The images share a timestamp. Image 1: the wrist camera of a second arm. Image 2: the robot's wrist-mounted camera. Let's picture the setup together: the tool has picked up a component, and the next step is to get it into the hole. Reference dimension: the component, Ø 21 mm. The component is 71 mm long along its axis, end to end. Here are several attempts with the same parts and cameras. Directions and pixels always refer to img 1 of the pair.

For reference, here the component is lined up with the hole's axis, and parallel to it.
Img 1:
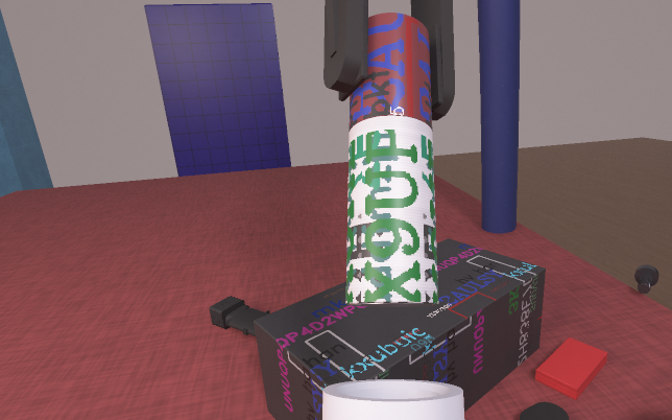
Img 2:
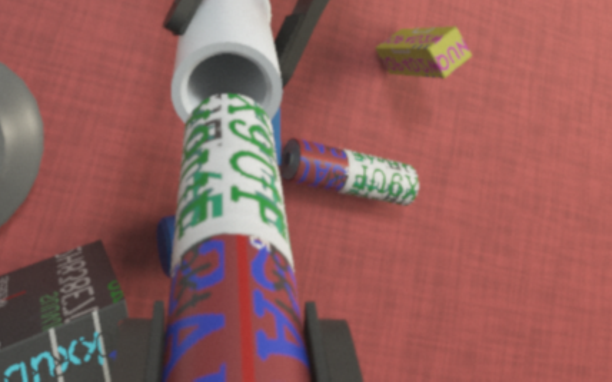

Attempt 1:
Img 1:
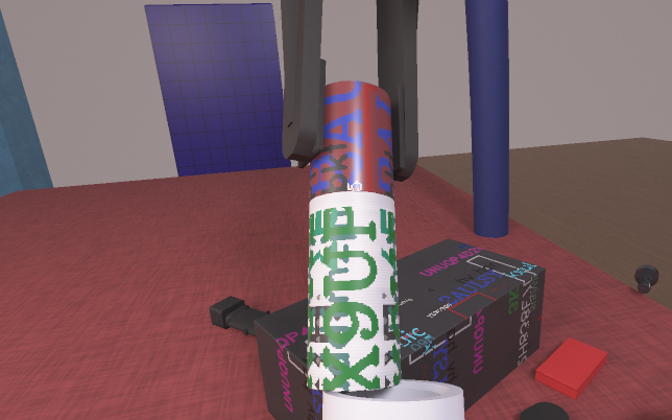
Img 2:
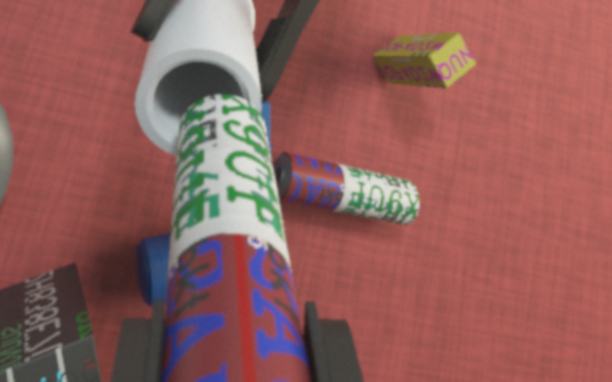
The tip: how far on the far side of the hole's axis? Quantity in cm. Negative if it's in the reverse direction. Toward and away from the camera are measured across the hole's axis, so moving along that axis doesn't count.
0.31
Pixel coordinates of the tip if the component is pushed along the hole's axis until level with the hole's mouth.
[354, 386]

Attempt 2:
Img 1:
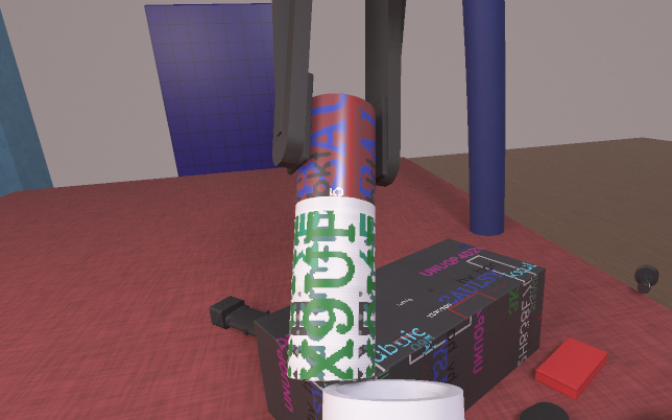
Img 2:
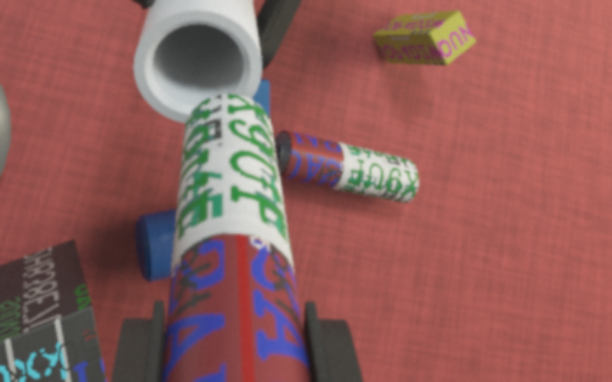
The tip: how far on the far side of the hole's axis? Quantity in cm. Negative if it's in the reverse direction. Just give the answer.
1.05
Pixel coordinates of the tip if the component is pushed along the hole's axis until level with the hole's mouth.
[331, 382]
